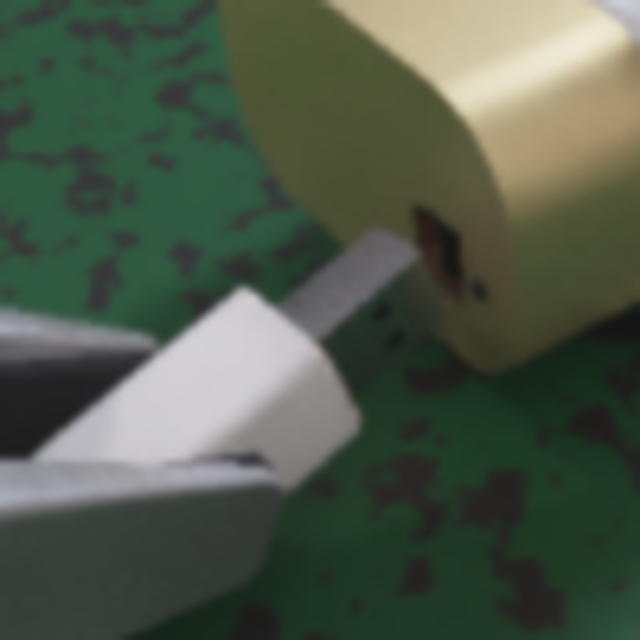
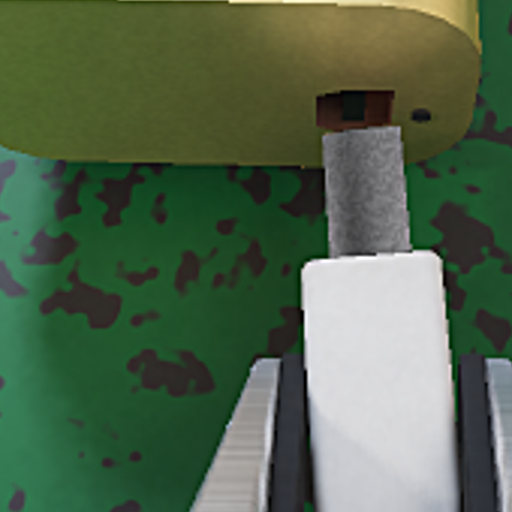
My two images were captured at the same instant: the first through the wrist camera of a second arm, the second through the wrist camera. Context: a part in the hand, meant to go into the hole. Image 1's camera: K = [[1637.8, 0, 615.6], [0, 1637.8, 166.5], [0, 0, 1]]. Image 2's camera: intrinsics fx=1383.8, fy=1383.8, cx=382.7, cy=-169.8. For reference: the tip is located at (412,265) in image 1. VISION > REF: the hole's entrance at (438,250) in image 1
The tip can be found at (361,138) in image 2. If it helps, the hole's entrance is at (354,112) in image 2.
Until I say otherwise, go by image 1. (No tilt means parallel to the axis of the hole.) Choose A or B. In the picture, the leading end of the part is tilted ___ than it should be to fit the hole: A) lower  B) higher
B

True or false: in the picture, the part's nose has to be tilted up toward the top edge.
False

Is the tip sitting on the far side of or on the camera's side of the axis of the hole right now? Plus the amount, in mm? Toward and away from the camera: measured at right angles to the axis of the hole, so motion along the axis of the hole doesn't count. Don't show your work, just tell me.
Camera's side, 1 mm

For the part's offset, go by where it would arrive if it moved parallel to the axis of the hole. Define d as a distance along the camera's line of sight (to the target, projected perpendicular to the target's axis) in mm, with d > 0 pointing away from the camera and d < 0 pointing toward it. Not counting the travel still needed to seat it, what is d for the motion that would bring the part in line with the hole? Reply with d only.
1

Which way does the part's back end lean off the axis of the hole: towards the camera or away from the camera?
Away

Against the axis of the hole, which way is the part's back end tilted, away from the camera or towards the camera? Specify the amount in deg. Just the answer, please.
Away, 6°

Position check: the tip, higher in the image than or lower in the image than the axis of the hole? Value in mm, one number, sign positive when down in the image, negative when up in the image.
0
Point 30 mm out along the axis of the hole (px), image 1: (114,405)
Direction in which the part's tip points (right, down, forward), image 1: [0.70, -0.60, 0.39]
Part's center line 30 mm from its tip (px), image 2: (386,480)
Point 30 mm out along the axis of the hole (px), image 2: (349,427)
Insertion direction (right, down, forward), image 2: [0.00, -0.74, 0.67]
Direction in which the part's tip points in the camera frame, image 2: [-0.08, -0.88, 0.46]
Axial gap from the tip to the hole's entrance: 3 mm
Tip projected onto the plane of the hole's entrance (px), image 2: (361,110)
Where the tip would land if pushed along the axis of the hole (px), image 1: (442,251)
